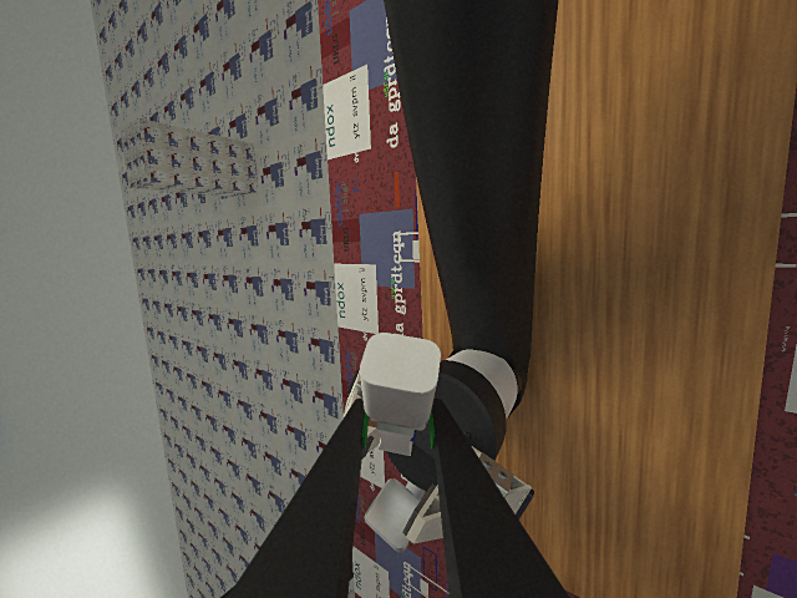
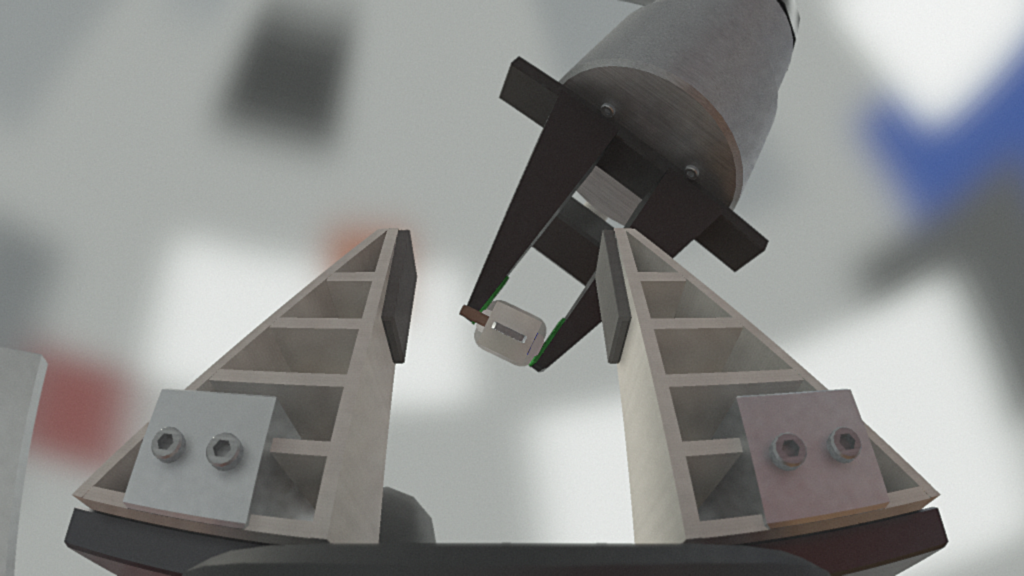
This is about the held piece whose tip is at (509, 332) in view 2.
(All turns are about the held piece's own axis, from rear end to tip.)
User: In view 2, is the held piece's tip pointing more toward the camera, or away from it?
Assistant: toward
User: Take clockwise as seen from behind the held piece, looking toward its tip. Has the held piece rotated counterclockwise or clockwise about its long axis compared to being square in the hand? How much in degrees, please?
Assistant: clockwise, 11 degrees
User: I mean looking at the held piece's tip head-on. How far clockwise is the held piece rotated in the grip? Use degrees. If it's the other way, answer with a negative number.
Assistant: -11
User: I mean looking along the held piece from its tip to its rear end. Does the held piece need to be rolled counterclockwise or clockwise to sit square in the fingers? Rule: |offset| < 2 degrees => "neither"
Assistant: clockwise
